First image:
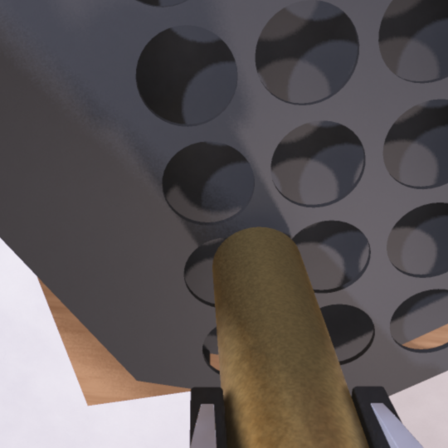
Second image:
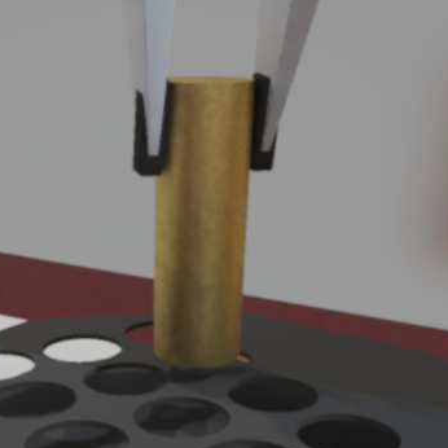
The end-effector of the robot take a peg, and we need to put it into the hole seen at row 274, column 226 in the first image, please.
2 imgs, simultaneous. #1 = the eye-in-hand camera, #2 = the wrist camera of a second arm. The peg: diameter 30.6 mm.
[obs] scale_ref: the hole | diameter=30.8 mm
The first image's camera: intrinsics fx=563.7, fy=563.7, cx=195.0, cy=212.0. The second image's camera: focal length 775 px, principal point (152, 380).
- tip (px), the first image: (257, 266)
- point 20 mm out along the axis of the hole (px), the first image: (229, 308)
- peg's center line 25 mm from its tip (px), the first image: (266, 310)
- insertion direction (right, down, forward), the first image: [0.00, -0.47, 0.88]
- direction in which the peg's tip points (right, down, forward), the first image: [-0.01, -0.44, 0.90]
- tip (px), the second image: (196, 350)
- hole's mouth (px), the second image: (211, 359)
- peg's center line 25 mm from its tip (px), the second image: (198, 283)
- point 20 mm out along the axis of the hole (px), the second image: (213, 308)
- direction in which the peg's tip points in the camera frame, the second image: [0.00, 0.91, 0.42]
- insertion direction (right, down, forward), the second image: [0.00, 0.92, 0.39]
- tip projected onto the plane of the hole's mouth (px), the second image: (196, 370)
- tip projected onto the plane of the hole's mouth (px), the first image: (254, 254)
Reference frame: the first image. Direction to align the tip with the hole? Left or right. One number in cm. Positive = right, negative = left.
-1.10
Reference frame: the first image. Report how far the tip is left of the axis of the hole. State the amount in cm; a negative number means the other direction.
-1.10
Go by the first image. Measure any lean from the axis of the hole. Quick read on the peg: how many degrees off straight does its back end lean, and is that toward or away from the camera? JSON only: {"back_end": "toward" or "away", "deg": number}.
{"back_end": "toward", "deg": 2}
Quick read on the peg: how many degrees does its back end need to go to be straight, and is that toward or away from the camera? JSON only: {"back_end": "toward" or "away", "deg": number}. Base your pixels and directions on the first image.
{"back_end": "away", "deg": 2}
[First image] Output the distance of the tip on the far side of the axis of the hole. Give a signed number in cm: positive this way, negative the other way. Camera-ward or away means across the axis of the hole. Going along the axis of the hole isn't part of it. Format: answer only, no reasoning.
-0.71
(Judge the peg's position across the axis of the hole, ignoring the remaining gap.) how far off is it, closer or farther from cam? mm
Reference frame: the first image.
closer, 7.1 mm
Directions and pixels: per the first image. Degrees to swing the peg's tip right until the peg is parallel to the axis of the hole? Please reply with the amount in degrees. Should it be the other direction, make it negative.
1
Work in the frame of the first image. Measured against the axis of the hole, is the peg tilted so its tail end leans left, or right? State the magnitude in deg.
right, 1°
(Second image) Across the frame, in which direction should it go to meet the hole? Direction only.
right
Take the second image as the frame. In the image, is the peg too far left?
Yes
